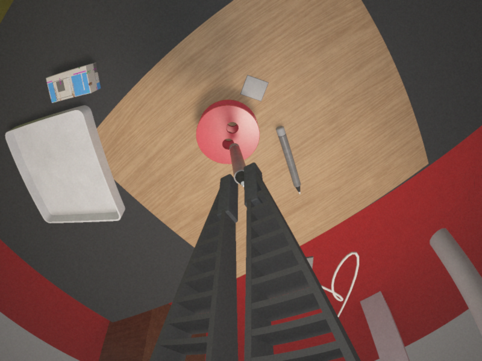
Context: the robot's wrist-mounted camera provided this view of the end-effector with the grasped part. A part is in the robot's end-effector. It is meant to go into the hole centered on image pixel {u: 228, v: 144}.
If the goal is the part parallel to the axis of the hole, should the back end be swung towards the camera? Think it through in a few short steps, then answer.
Leading end at [234, 147]
50 mm back along its center line: [238, 162]
If it were straight, that would be at [234, 174]
The difference has a component of 11.4 px towards the camera
At about 1.15 px/mm, that's 11.4 / 1.15 = 9.9 mm
Its back end leans asin(9.9 / 50) = 11° that way, so its leading end points away from the camera
Final answer: no
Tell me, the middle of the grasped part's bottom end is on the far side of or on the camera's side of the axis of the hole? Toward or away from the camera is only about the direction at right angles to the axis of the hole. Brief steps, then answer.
Leading end at [234, 147], hole at [228, 144]
Gap along the axis ≈ 17.4 mm
Pushed straight in, it lands at [234, 140]
Its miss has a component of 3.5 px towards the camera
Scale that way ≈ 0.91 px/mm
Offset = 3.5 / 0.91 = 3.8 mm
Final answer: camera's side
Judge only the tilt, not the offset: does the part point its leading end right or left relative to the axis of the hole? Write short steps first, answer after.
Leading end at [234, 147]
50 mm back along its center line: [238, 162]
If it were straight, that would be at [234, 174]
The difference has a component of 3.0 px right
At about 1.31 px/mm, that's 3.0 / 1.31 = 2.3 mm
Its back end leans asin(2.3 / 50) = 3° that way, so its leading end points left
Final answer: left
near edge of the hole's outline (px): [228, 138]
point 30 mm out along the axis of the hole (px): [227, 157]
